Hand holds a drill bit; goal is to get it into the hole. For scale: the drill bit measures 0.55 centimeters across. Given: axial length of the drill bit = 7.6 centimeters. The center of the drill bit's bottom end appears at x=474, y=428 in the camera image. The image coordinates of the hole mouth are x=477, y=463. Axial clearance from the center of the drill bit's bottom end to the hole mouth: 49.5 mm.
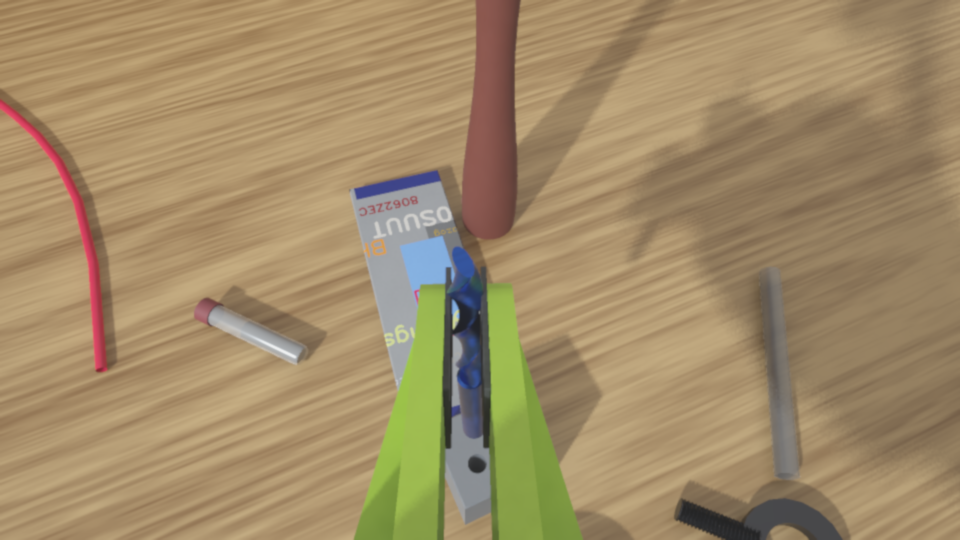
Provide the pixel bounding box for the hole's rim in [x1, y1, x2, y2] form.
[467, 454, 486, 473]

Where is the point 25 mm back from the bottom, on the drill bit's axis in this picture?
x=471, y=391

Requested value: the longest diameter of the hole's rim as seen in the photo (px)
19

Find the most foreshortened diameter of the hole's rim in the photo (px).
19

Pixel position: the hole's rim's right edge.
x=486, y=463

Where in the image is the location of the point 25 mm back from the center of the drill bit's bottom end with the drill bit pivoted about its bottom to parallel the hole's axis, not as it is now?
x=475, y=391

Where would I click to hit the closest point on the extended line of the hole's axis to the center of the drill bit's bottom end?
x=479, y=412

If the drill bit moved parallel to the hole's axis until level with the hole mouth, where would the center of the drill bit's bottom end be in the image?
x=473, y=476

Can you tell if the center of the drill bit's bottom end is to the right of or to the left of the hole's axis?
left

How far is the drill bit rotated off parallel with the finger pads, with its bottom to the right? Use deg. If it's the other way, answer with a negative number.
+1.6

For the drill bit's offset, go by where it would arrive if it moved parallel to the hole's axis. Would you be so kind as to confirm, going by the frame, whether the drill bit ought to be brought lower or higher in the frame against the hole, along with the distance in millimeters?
Higher, 4.0 mm

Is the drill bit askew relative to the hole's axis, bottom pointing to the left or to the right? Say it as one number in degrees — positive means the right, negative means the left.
+1.6

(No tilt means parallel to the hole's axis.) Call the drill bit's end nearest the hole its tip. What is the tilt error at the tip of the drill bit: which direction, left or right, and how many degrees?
Right, 1.6°

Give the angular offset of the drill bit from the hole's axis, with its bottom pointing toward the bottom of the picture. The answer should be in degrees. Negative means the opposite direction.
+0.1

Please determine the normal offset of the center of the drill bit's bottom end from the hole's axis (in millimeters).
4.2
